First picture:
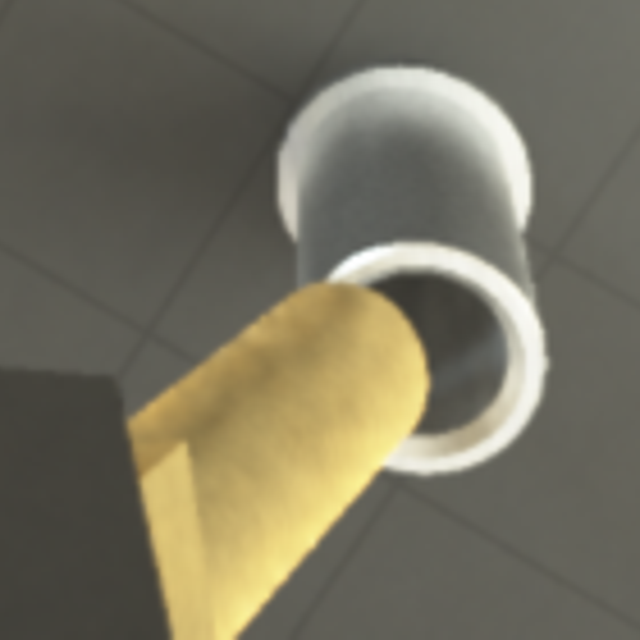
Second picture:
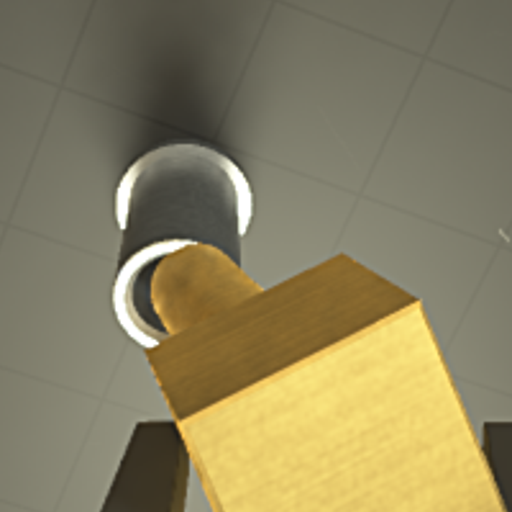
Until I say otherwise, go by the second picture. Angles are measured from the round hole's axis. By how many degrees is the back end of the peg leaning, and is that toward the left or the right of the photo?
9°, toward the right.

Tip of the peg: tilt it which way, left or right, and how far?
9° to the right

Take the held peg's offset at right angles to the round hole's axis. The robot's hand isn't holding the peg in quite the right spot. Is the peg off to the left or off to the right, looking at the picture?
It's off to the right.

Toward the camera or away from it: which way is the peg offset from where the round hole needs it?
Toward

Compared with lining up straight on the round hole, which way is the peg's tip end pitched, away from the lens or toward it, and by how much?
Away from the lens, 20°

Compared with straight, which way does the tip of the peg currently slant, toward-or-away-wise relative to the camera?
Away from the camera

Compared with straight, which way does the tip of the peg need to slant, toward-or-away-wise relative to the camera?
Toward the camera
